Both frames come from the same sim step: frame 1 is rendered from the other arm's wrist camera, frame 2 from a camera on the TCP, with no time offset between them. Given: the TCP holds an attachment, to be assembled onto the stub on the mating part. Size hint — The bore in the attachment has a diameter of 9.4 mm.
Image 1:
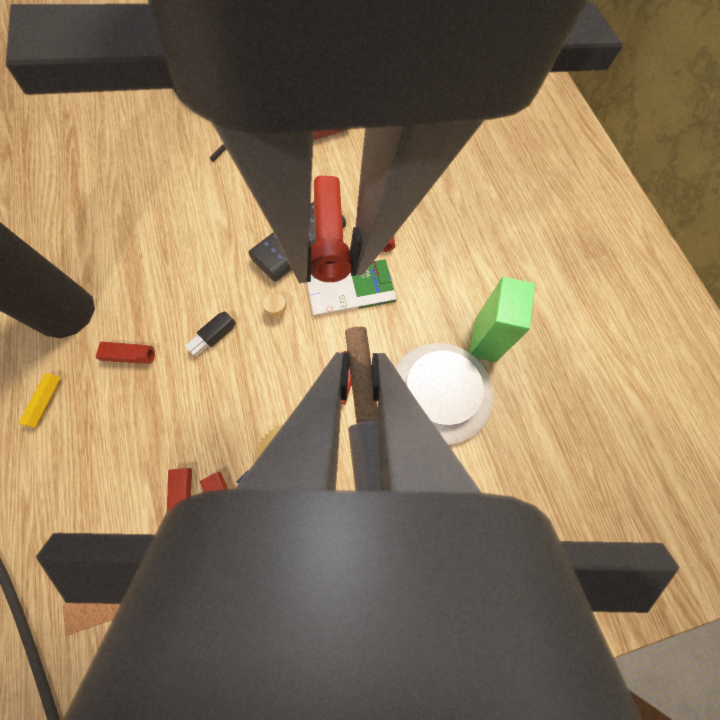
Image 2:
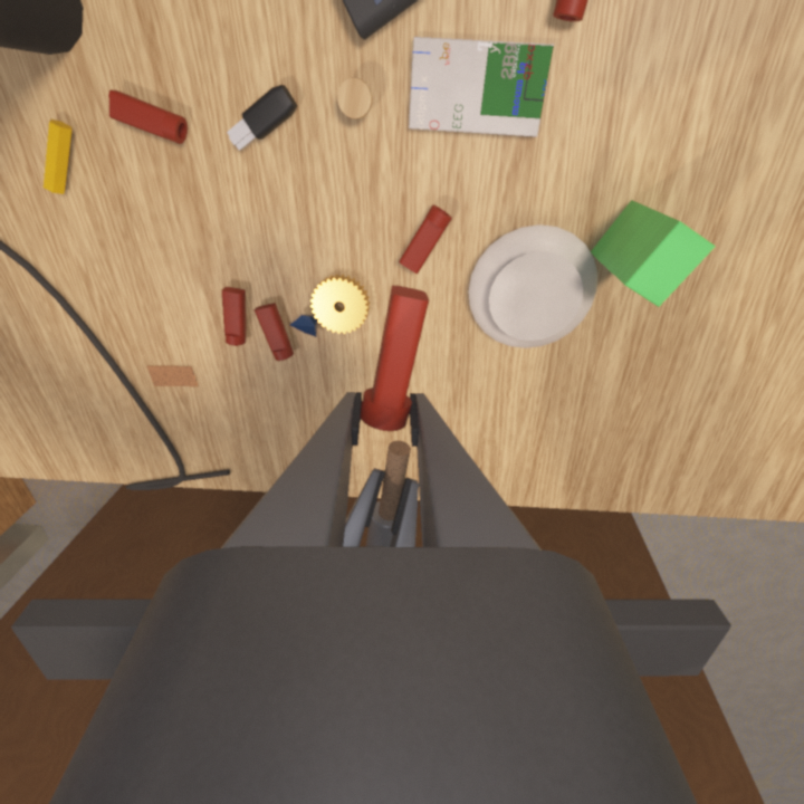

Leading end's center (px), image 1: (330, 269)
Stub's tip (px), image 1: (355, 330)
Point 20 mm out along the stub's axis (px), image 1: (349, 285)
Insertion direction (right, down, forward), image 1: [0.13, 0.95, -0.28]
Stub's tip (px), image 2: (399, 447)
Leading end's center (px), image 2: (383, 419)
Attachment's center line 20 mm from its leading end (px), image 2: (394, 364)
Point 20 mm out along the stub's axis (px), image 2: (406, 406)
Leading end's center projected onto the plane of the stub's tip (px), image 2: (376, 465)
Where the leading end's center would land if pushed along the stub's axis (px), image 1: (336, 321)
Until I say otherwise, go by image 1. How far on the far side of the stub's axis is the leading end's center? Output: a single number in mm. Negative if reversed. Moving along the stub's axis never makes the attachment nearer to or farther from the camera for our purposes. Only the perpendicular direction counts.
-12.1
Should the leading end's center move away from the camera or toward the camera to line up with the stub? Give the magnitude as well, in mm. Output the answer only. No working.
12.1 mm away
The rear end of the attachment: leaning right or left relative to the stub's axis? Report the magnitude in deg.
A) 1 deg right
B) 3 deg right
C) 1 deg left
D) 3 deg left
B
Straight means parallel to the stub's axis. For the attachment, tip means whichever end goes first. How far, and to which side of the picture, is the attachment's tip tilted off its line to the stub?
3° to the left
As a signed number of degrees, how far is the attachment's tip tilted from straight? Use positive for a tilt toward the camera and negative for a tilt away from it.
+11°
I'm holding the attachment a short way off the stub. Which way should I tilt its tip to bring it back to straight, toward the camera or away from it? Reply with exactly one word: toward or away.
away
